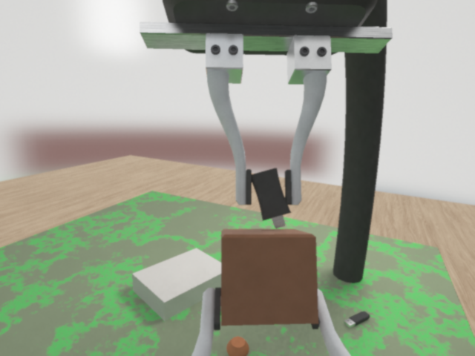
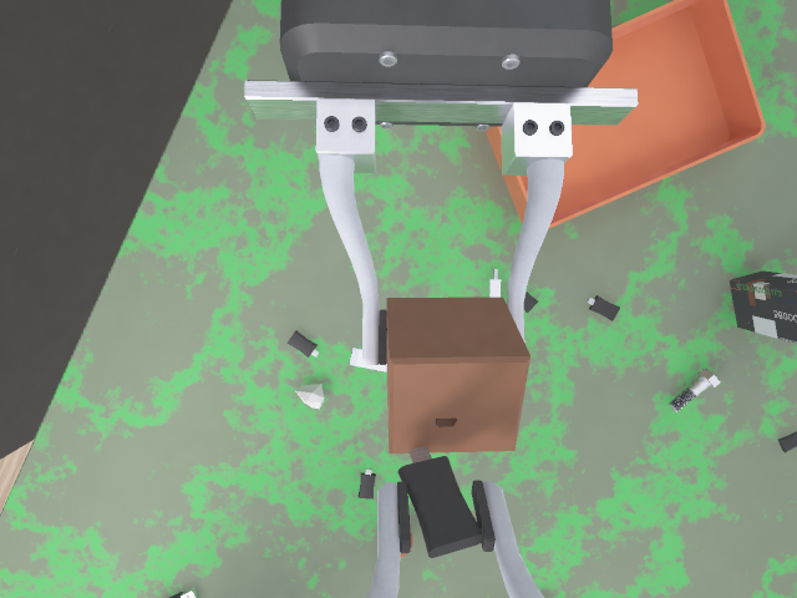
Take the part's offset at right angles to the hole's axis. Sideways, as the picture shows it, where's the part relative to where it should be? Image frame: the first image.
Too far right
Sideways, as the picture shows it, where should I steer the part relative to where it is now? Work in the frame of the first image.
Further left
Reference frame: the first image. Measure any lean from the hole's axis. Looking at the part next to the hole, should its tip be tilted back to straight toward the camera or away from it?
Its tip should be tilted back away from the camera.
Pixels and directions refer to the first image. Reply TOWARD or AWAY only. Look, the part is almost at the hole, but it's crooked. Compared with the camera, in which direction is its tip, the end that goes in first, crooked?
TOWARD
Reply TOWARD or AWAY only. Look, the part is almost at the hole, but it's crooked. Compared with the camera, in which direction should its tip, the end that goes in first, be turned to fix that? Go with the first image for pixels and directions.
AWAY
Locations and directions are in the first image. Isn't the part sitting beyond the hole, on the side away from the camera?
Yes
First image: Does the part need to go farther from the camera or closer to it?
Closer to the camera, by 9.7 mm.
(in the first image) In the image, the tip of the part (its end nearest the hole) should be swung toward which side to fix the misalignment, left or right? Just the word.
left
